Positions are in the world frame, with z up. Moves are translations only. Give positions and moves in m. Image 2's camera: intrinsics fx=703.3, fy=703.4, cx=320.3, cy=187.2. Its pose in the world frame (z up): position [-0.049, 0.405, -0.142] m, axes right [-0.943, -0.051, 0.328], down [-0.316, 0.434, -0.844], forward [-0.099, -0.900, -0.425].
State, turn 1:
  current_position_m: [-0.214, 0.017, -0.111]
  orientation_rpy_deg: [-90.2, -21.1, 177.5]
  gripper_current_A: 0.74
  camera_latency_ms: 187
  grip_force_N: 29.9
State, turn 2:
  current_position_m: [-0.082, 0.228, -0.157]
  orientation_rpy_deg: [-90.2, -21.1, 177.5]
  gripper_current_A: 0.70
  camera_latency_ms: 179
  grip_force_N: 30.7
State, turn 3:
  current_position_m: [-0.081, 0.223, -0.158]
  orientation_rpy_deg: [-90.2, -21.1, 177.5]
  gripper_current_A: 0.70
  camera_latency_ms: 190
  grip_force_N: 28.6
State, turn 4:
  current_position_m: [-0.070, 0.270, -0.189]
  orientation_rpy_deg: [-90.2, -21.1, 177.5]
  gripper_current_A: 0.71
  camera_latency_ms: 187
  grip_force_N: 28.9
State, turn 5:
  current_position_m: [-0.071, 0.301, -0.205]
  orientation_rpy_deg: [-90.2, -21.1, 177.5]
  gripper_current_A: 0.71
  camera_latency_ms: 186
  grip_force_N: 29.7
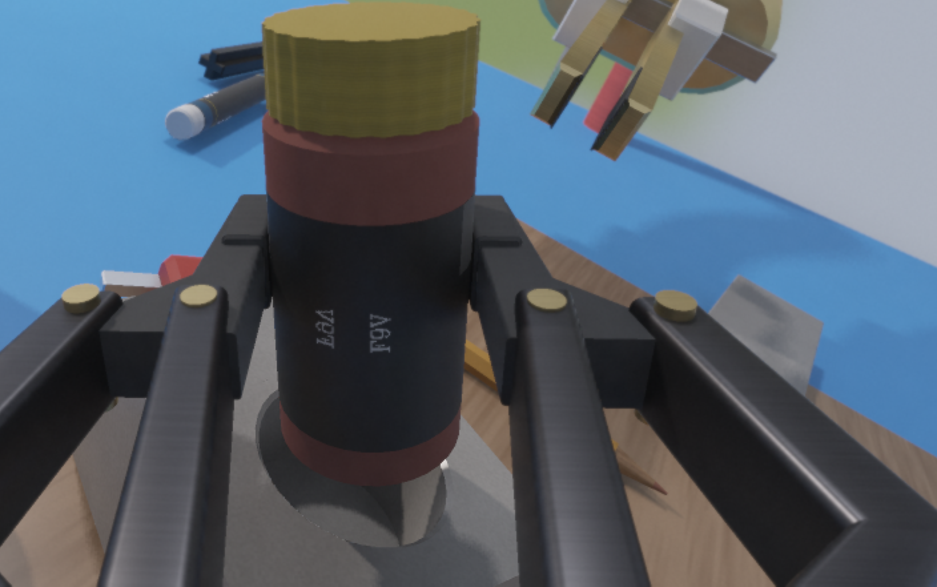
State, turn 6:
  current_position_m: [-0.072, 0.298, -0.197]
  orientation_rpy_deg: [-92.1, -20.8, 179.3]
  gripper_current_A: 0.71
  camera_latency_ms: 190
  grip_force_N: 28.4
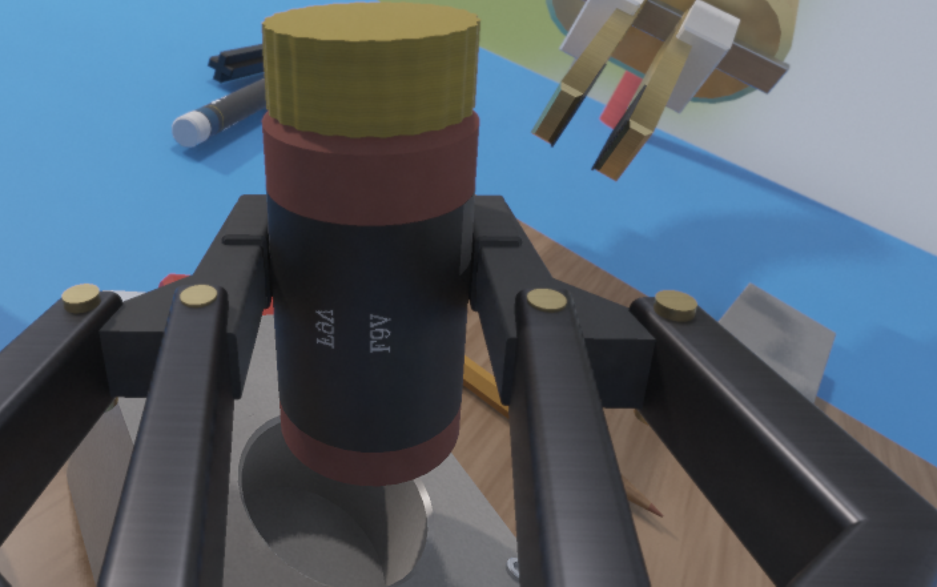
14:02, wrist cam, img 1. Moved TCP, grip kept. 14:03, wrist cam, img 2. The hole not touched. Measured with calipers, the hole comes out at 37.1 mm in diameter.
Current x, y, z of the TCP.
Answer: [-0.072, 0.298, -0.197]

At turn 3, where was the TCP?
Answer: [-0.081, 0.223, -0.158]
